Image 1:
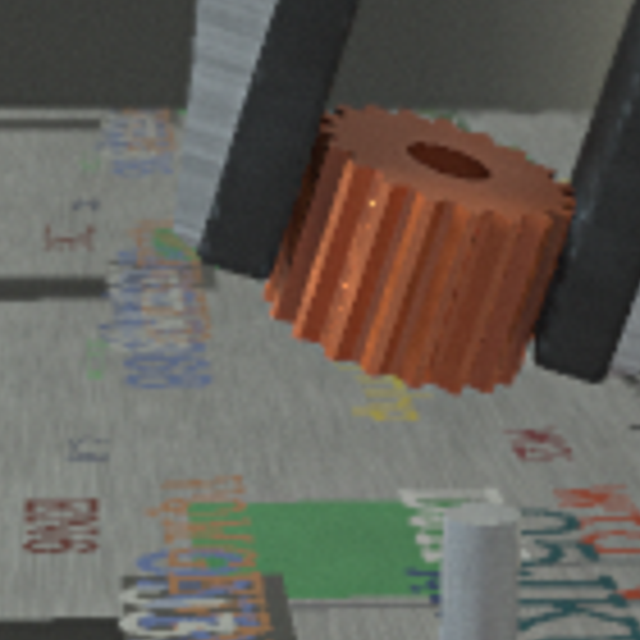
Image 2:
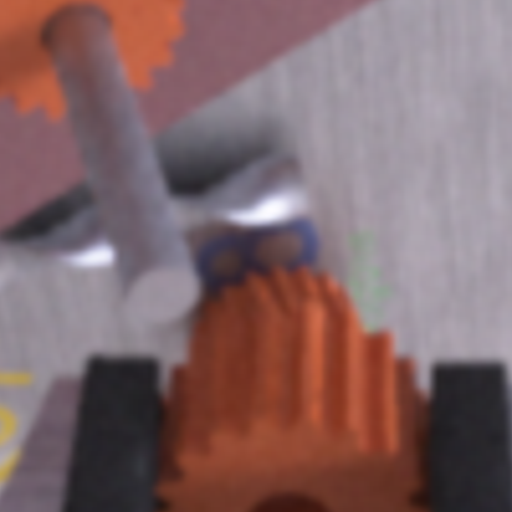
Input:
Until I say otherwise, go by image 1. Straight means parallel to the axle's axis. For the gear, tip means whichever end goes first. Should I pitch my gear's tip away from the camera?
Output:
No.
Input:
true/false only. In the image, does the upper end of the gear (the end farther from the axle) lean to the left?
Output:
false
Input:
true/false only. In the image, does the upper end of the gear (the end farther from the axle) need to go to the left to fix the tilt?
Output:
true
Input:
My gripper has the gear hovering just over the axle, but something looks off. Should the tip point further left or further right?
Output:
Further right.
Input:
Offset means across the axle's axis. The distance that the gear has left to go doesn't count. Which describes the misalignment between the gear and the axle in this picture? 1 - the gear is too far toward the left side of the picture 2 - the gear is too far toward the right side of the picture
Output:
1
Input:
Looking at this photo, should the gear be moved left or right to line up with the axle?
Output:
It should be moved right.
